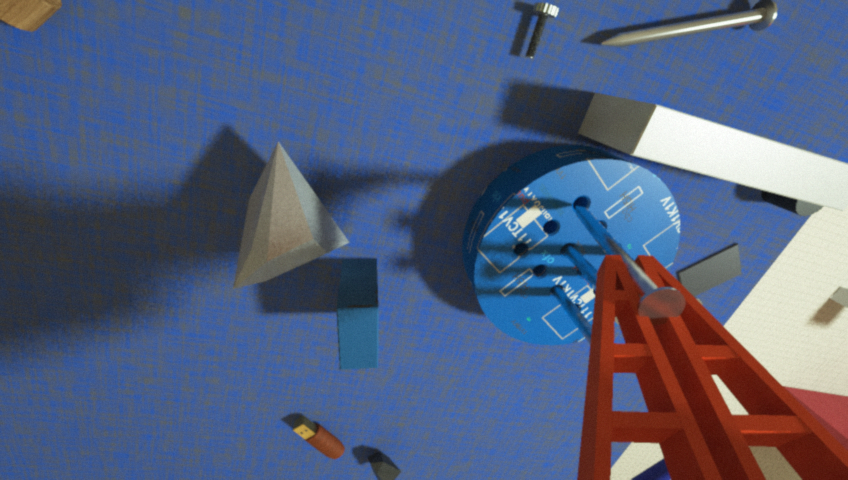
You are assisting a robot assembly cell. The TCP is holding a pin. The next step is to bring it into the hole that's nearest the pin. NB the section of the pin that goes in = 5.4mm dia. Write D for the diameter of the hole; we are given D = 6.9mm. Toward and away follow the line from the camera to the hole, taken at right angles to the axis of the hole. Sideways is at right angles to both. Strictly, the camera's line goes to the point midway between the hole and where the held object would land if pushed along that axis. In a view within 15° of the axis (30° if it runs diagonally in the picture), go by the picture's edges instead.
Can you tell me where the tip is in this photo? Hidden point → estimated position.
[576, 205]
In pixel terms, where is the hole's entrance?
[581, 204]
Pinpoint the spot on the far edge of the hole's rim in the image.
[586, 208]
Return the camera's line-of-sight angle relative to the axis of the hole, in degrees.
37
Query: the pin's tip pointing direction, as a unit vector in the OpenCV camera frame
[0.04, -0.46, 0.89]
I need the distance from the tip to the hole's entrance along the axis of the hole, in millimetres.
1.1
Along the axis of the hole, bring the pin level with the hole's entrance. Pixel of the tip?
[575, 205]
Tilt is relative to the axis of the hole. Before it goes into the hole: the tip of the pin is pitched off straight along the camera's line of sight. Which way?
Away from the lens
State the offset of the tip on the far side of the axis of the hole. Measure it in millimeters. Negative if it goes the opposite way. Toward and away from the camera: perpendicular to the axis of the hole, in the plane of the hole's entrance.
-2.2
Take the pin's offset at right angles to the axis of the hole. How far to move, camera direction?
2.2 mm away from the camera.
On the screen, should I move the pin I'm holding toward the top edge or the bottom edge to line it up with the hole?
top
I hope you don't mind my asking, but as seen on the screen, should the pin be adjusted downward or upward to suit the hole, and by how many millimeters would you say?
Upward, 1.7 mm
